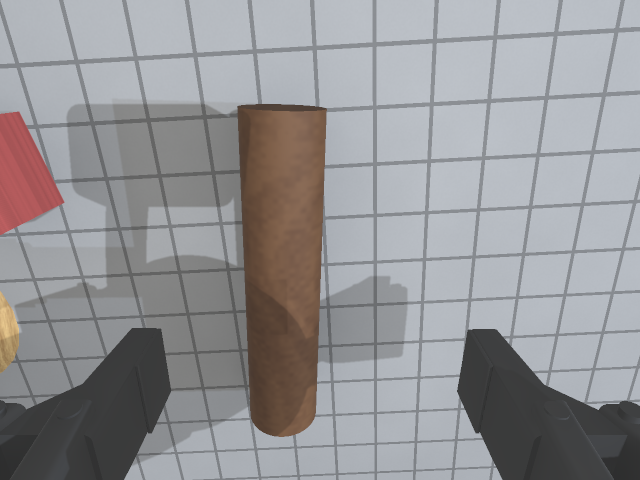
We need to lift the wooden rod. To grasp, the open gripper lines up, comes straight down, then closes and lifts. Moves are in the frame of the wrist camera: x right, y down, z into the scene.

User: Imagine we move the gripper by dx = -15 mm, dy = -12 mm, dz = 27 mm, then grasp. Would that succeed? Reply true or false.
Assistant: false

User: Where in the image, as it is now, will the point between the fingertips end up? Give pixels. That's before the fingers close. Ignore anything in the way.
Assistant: (273, 304)

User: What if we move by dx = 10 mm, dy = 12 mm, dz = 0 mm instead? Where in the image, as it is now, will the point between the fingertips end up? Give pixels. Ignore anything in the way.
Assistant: (350, 402)

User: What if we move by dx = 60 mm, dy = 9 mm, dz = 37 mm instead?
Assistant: (478, 355)

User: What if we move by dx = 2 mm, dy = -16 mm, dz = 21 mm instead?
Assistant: (321, 293)
